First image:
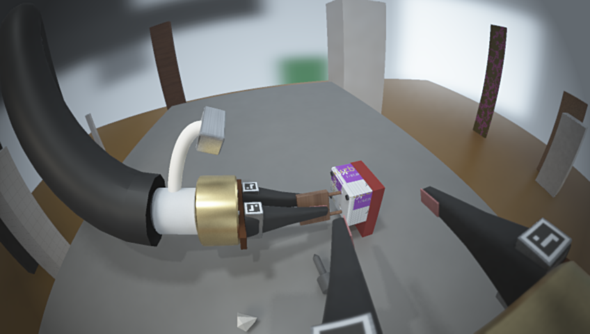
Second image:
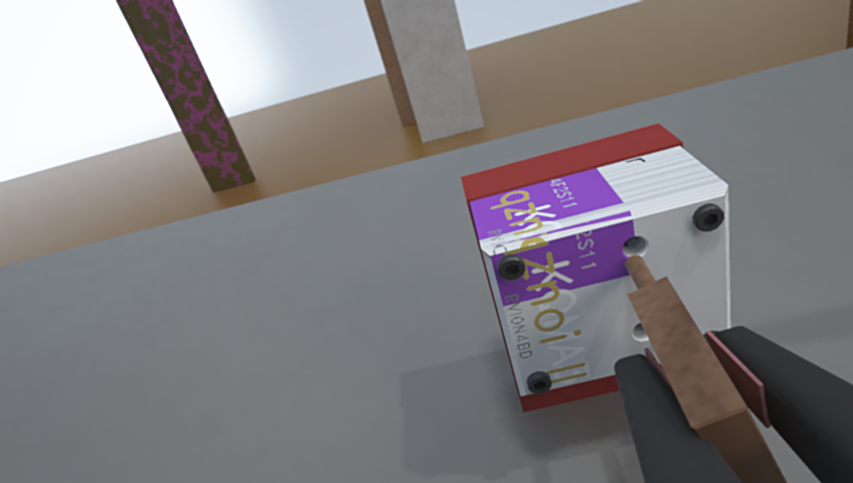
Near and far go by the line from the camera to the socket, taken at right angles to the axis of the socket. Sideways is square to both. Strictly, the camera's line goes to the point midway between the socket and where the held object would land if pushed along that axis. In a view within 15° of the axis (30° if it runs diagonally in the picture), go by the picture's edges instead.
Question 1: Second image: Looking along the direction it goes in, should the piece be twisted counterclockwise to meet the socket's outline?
No.

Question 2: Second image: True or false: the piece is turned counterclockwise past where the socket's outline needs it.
True

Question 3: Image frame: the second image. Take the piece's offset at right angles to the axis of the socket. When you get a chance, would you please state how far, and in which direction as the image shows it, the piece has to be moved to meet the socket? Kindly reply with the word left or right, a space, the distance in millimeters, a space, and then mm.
left 2.0 mm

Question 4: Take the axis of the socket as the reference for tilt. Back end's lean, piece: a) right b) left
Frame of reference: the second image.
b

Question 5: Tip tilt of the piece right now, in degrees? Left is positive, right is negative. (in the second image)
-3°

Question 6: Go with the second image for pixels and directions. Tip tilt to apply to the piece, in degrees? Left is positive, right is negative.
+3°

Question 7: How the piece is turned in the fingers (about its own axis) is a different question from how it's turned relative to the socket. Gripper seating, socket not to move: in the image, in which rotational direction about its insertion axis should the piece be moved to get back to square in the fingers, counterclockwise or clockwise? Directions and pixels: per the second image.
Clockwise

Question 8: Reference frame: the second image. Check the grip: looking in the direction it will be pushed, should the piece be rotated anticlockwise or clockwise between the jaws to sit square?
It should be rotated clockwise between the jaws.

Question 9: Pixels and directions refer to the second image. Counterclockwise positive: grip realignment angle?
-15°

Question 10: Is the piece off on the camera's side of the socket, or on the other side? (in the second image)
the other side

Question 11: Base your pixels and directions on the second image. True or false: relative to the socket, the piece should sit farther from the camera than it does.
False

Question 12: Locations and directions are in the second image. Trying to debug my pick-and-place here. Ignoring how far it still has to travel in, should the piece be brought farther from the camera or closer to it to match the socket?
Closer
